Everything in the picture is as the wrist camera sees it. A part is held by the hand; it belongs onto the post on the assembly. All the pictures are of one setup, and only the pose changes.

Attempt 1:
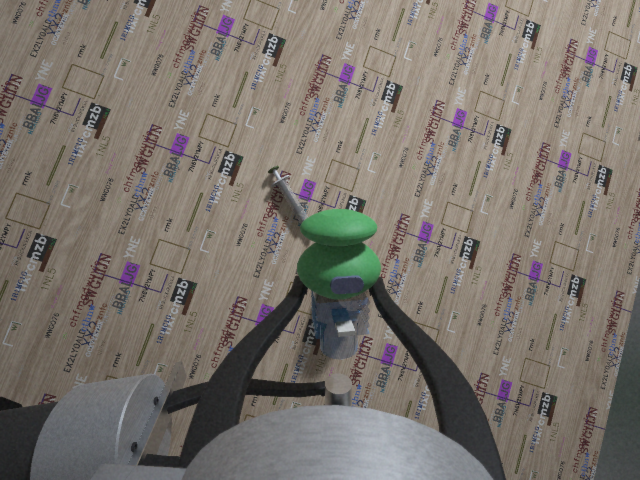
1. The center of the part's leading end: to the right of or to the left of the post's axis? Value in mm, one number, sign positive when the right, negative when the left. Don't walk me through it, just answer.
0.1

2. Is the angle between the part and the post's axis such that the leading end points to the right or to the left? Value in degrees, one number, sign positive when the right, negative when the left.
1

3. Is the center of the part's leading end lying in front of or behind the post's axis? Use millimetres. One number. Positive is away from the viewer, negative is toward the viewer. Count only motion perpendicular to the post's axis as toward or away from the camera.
-0.4

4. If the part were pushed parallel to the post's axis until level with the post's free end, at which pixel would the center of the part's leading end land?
(338, 383)

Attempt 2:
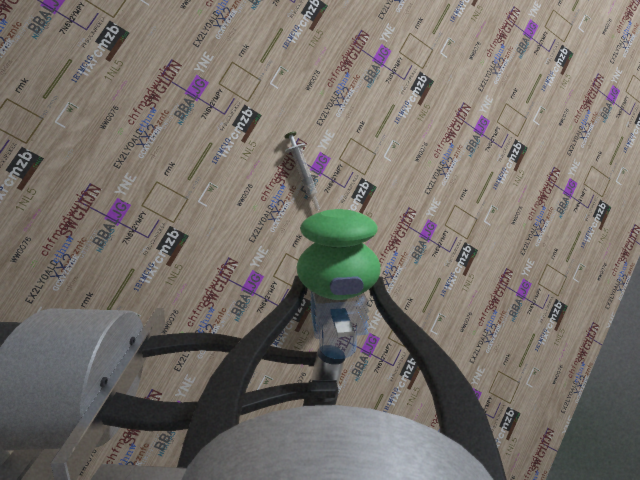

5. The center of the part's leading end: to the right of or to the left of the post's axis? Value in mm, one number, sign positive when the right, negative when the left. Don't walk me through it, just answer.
2.9

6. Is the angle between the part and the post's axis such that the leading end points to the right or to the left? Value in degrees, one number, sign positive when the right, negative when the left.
11

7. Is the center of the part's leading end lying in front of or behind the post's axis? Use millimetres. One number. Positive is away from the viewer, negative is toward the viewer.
2.5

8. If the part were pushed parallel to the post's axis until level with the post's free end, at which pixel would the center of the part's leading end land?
(336, 353)

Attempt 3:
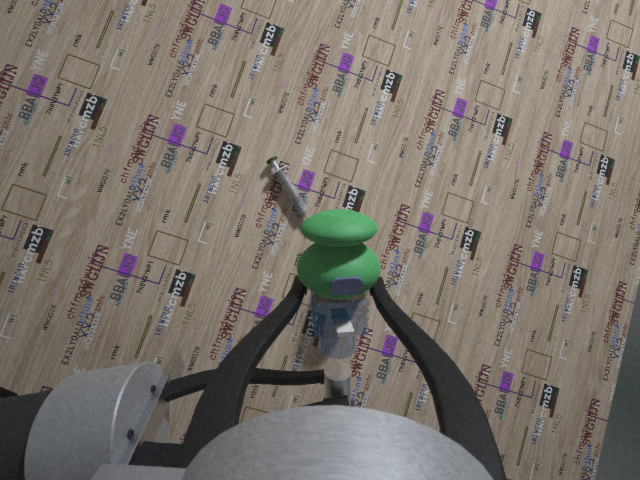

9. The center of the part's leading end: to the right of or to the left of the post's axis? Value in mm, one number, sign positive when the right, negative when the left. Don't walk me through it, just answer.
0.0

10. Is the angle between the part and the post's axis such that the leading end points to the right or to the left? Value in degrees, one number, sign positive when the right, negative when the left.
0

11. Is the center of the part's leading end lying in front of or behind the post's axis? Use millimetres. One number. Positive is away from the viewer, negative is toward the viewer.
0.0

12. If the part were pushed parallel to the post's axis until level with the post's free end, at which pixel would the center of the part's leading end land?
(337, 370)

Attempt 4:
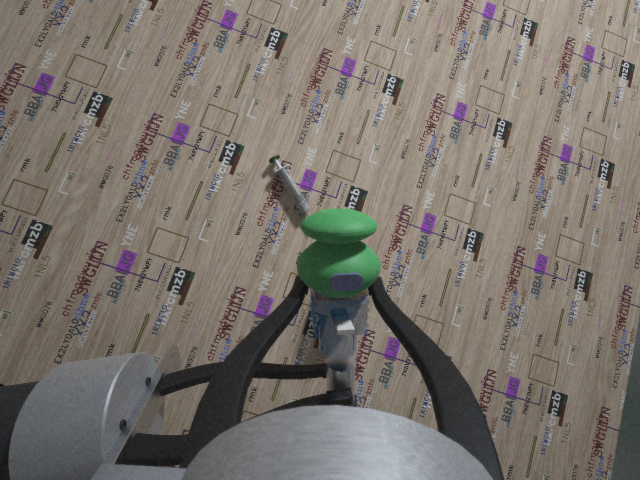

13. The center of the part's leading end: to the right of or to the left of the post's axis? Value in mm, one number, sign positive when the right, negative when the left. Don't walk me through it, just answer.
-2.1

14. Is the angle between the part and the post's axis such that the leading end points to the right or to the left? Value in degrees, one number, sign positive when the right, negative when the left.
0

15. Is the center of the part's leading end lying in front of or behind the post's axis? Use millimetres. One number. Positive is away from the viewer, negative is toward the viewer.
1.4

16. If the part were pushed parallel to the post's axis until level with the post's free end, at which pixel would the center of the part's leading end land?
(337, 360)

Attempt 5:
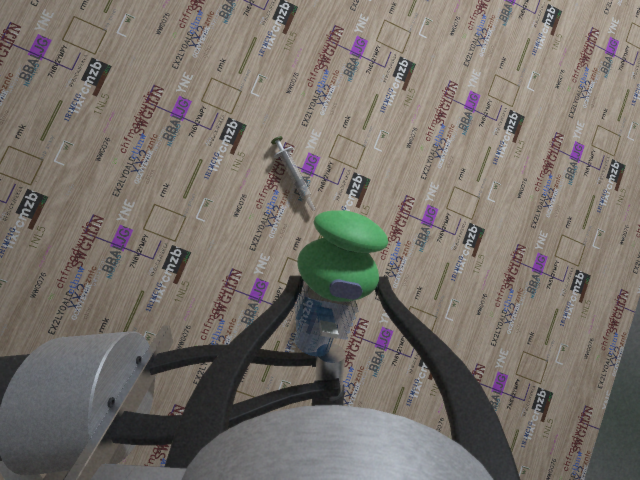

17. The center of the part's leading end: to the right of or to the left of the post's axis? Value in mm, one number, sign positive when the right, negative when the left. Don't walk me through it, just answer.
-12.4

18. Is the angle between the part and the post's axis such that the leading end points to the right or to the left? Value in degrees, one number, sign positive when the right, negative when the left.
-14

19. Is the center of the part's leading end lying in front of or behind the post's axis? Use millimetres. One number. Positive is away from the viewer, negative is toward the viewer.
3.3

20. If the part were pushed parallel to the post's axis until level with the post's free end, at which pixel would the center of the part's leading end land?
(312, 348)

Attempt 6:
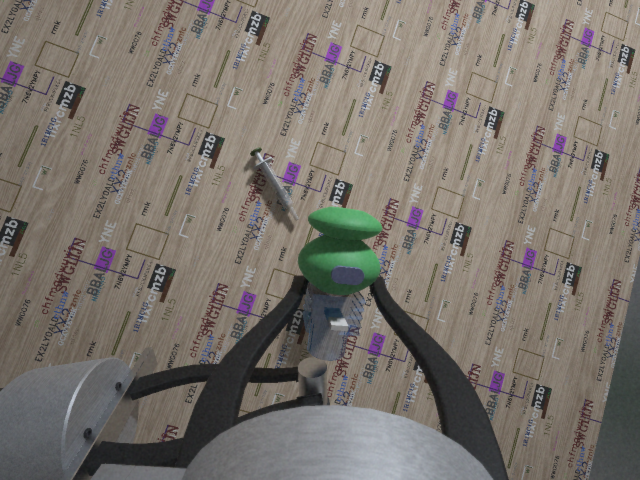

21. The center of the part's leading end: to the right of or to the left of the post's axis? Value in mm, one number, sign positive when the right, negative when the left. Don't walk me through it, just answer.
8.5

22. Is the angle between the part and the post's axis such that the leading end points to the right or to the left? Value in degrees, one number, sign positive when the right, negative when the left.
-9

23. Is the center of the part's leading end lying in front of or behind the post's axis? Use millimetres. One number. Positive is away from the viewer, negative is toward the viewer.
1.0

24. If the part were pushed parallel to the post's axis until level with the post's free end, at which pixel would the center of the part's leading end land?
(325, 365)

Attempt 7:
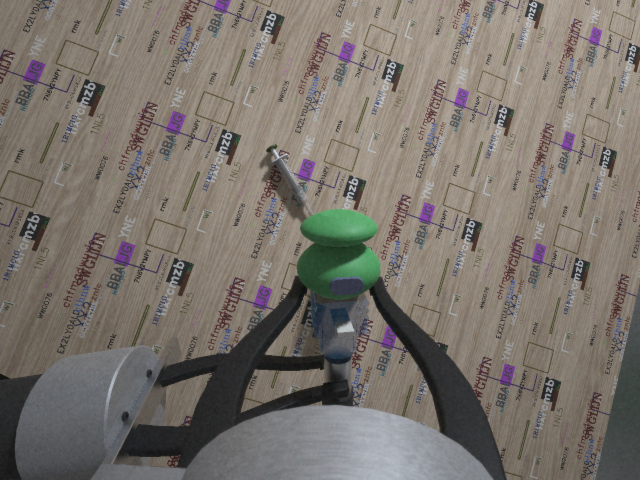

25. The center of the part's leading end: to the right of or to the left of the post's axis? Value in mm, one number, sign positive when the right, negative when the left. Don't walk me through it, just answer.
0.0

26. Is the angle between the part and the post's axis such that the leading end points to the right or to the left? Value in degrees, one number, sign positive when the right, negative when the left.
0

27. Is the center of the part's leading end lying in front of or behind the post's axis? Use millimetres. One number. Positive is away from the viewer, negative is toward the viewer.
0.0

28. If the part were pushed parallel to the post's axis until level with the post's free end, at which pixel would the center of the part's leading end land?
(337, 354)
